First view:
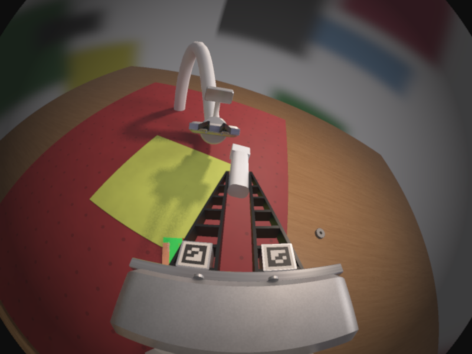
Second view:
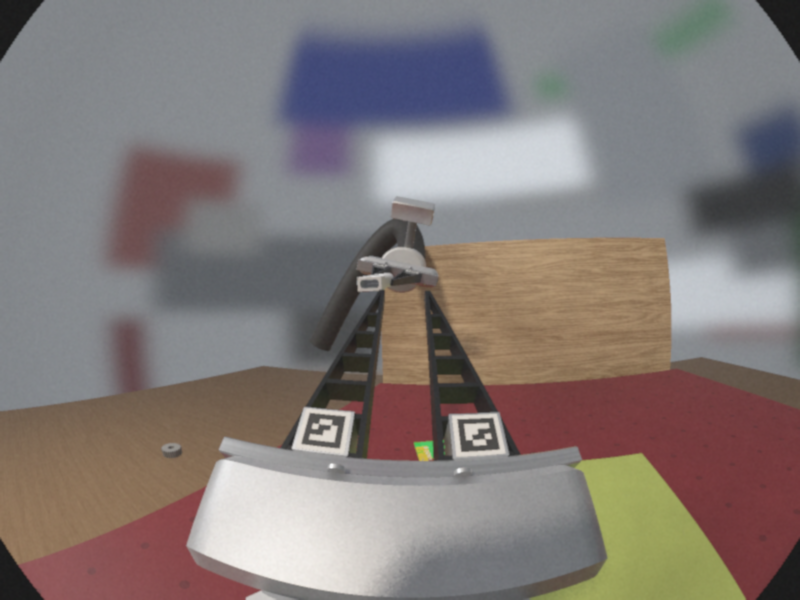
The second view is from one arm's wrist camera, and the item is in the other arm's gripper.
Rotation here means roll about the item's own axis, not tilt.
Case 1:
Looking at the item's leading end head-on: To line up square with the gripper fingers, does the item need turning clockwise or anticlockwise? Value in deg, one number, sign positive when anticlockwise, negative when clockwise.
-14.6
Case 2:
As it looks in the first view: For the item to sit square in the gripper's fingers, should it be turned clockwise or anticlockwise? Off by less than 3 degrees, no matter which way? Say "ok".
Anticlockwise
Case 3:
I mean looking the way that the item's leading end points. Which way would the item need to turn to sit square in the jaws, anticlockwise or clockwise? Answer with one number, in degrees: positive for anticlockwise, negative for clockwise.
14.6
